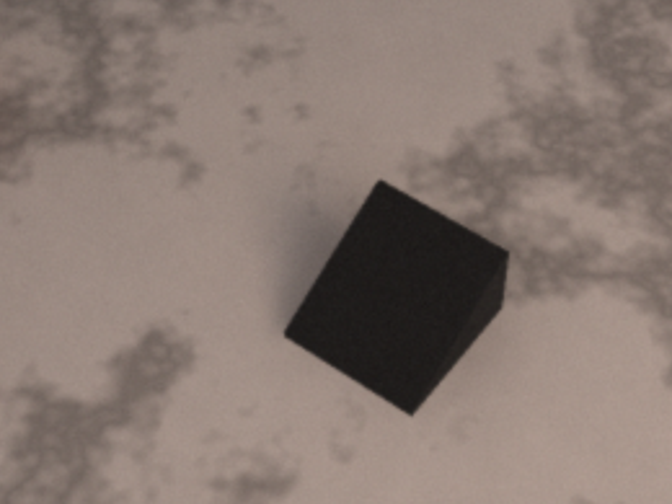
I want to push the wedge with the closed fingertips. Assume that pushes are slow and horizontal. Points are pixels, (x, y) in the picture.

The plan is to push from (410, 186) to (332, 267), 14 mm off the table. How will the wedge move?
It slides, and turns counterclockwise by about 45° (seen from above).
